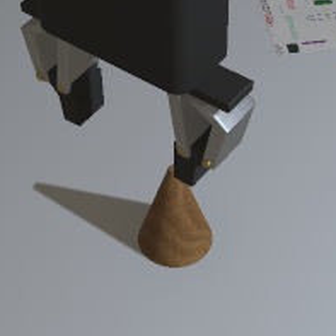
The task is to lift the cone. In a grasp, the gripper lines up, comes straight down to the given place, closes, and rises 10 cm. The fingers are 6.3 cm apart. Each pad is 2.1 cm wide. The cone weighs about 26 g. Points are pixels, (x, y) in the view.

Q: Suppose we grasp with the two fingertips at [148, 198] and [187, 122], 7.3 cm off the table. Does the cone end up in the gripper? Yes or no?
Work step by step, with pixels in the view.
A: Way in: clear.
Between the pads: nothing. They close 0.8 cm short of it.
Answer: No
